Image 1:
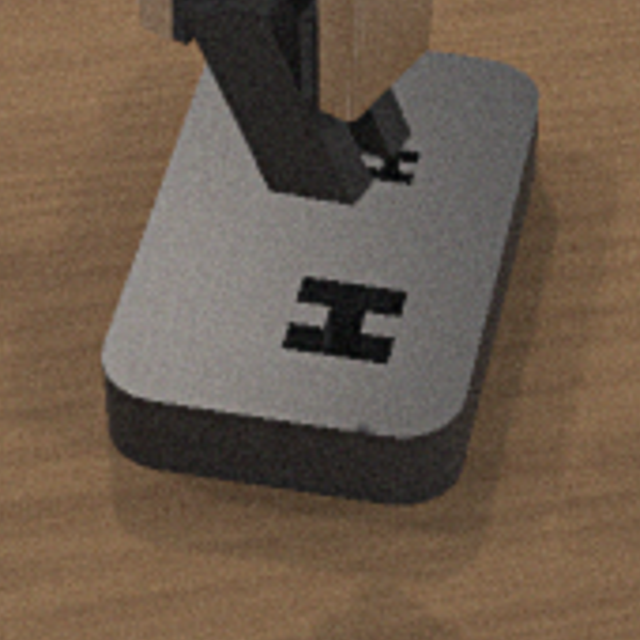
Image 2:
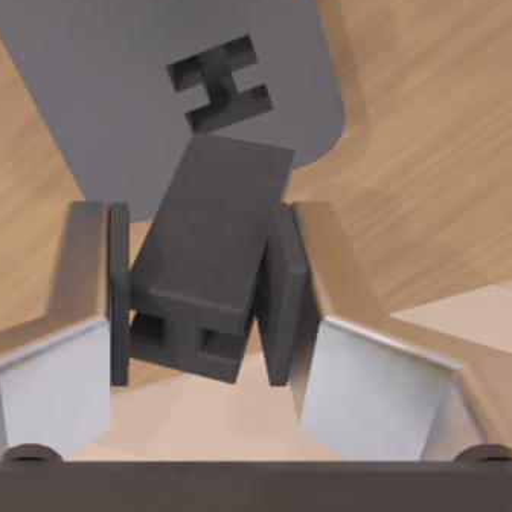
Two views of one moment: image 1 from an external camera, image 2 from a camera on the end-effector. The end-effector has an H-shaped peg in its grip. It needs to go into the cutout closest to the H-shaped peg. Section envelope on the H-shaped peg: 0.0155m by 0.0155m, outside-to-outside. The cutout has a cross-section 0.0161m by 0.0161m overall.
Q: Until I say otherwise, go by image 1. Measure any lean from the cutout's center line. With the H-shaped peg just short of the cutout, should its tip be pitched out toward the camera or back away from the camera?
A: Back away from the camera
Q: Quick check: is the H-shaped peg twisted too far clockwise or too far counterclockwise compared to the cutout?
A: clockwise
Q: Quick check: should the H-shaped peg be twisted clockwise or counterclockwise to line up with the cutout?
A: counterclockwise
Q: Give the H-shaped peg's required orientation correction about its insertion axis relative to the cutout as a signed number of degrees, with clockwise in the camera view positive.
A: -23°
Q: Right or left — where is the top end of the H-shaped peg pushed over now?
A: It is pushed over to the left.
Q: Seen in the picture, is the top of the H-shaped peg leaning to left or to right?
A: left
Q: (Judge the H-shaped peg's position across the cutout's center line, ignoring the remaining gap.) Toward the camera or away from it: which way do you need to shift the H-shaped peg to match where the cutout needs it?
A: Away
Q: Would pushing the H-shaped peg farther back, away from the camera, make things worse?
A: No
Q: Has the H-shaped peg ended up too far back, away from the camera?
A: No
